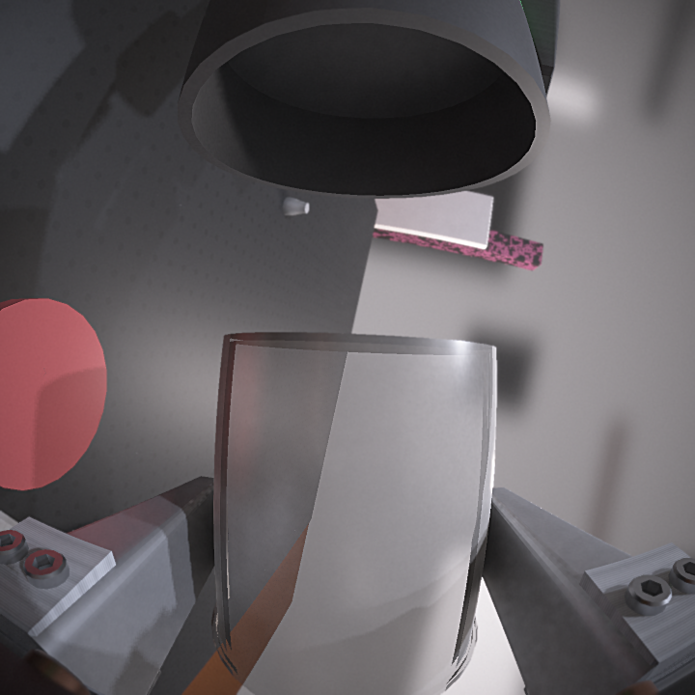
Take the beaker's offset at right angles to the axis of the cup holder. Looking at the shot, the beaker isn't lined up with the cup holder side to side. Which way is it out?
Right
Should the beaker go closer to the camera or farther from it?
Closer
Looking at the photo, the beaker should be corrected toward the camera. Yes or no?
Yes
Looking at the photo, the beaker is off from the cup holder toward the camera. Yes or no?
No
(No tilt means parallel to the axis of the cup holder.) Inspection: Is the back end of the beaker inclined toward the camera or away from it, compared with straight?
The back end is inclined 7° toward the camera.
